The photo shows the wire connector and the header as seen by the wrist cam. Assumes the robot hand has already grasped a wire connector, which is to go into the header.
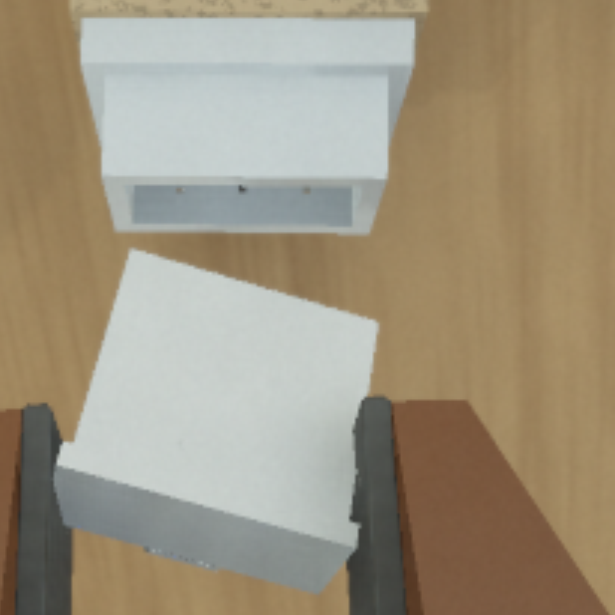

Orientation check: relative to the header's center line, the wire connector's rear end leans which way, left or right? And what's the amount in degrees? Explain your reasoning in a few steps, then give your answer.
Leading end at [243, 314]
20 mm back along its center line: [198, 517]
If it were straight, that would be at [238, 550]
The difference has a component of 39.1 px left
At about 12.66 px/mm, that's 39.1 / 12.66 = 3.1 mm
Its rear end leans asin(3.1 / 20) = 9° that way, so its leading end points right
So: Left, 9 degrees

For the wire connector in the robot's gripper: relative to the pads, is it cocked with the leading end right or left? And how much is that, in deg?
Right, 12 degrees

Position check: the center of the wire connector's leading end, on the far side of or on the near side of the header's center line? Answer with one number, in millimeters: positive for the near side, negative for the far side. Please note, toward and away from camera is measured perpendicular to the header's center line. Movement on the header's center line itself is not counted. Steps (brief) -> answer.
Leading end at [243, 314], header at [242, 206]
Gap along the axis ≈ 13.4 mm
Pushed straight in, it lands at [246, 163]
Its miss has a component of 42.3 px to the near side
Scale that way ≈ 4.73 px/mm
Offset = 42.3 / 4.73 = 8.9 mm
So: +8.9

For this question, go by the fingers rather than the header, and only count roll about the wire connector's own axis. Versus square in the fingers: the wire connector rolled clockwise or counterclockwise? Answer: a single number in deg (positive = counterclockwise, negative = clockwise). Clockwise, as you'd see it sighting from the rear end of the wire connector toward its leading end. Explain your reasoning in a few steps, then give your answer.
Across its leading end, its midline runs from [123, 279] to [361, 349]
Square in the fingers, that would run from [122, 297] to [367, 331]
So it's rolled about 13° clockwise
So: -13

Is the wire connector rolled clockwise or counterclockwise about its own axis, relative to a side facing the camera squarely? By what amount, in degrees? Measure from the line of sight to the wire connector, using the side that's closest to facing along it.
Clockwise, 6 degrees

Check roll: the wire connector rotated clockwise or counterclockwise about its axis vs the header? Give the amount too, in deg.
Clockwise, 11 degrees

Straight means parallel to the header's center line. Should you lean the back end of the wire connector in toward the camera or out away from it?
away

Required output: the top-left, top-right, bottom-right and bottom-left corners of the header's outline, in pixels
[124, 184], [363, 187], [352, 226], [132, 223]

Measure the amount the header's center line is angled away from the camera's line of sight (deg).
67 degrees

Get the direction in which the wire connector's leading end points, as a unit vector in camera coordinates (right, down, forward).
[0.20, -0.86, 0.48]
